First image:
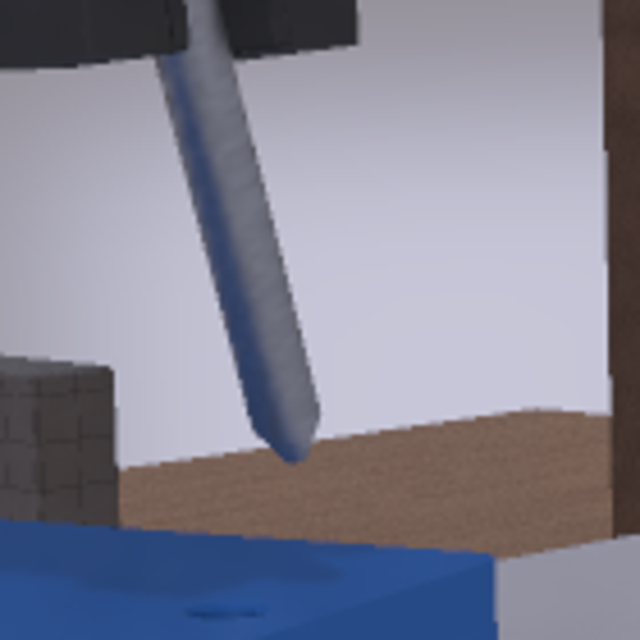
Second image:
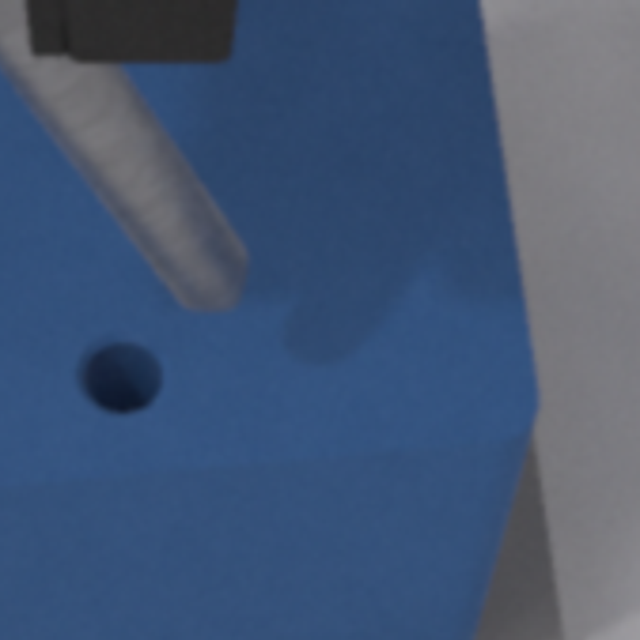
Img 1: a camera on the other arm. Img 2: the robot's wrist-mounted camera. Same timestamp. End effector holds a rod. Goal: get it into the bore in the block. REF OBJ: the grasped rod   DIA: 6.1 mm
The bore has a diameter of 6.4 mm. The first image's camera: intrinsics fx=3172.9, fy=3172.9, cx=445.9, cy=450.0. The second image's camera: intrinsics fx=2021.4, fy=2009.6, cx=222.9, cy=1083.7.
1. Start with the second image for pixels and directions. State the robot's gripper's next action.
Swing the rod's tail end 22 degrees to the right and 2 degrees away from the viewer, pivoting on its tip. Move the rod 0.0083 m to the left and 0.0015 m away from the viewer. Then slide it straight in.
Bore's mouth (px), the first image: (227, 610)
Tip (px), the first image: (296, 457)
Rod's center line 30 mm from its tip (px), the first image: (212, 134)
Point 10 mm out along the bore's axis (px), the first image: (222, 492)
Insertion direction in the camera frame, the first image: [0.03, 0.99, 0.13]
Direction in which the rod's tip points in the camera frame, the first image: [0.20, 0.87, 0.45]
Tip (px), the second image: (228, 297)
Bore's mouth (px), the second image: (123, 373)
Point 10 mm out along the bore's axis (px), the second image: (116, 299)
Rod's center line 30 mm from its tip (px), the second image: (45, 44)
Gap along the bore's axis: 0.0119 m
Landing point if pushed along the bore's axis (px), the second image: (228, 387)
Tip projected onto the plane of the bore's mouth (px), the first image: (300, 595)
